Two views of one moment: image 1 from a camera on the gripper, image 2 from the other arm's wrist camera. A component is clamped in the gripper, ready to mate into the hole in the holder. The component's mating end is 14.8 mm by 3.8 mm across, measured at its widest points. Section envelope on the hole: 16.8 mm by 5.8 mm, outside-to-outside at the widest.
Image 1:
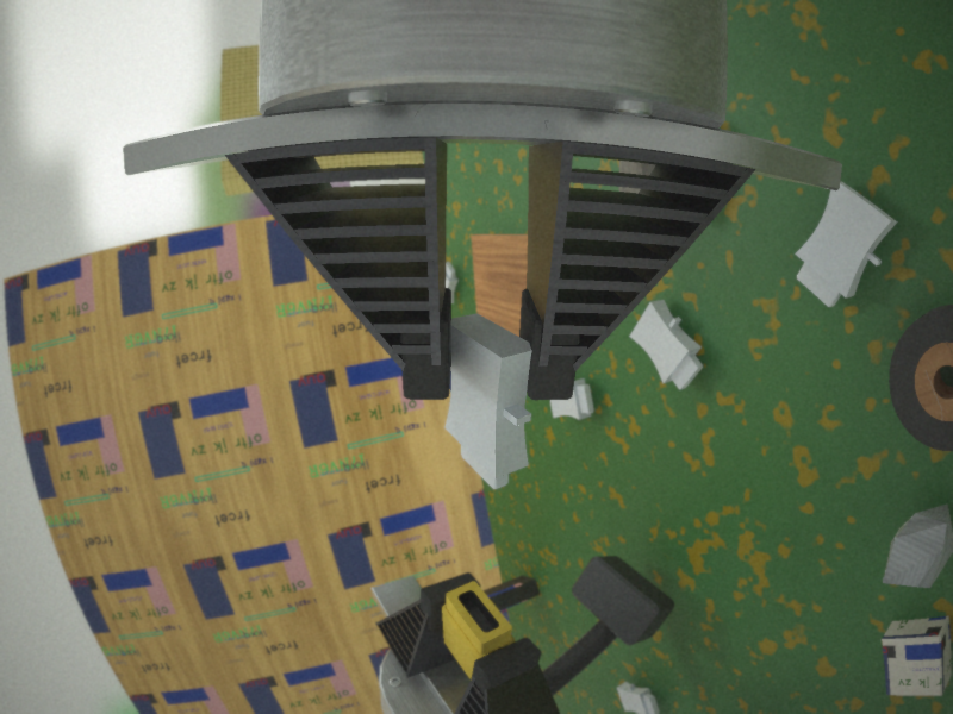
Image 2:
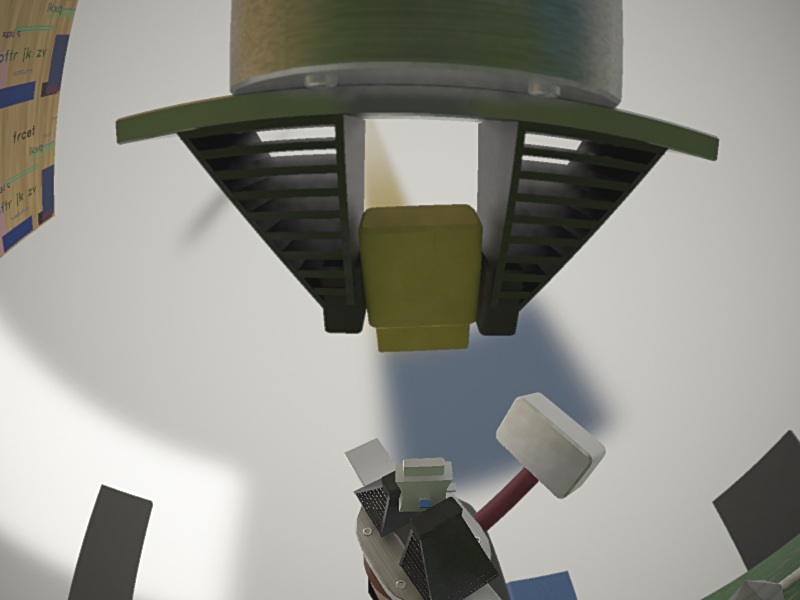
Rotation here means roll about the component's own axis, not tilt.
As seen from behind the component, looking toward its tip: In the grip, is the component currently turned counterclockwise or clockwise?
Counterclockwise
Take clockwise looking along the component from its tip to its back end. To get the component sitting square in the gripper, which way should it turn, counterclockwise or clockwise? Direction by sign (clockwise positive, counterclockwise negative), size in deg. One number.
-31
